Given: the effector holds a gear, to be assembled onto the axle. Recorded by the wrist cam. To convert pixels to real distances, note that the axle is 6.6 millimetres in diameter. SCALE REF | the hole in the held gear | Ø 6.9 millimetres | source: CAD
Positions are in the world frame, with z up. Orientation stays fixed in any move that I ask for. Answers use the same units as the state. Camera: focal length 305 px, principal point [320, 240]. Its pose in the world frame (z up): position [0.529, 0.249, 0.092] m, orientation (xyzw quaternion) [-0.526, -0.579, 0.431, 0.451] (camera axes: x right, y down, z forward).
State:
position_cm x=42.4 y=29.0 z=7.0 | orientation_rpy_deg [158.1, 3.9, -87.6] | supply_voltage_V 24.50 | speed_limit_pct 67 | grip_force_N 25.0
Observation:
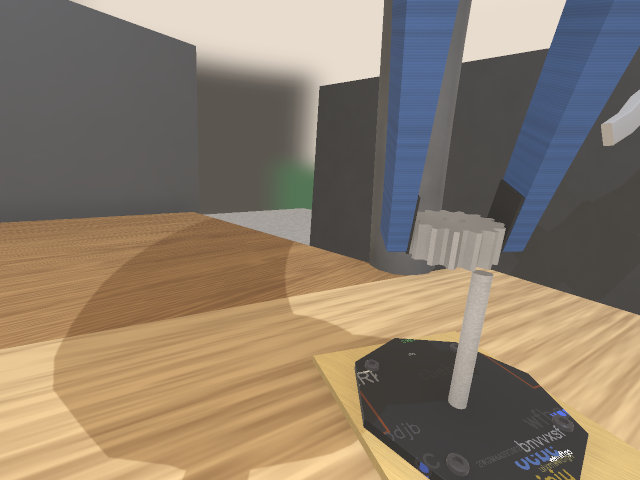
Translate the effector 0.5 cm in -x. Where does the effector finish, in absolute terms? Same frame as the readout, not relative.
x=41.9 y=29.0 z=7.0
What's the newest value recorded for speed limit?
67%
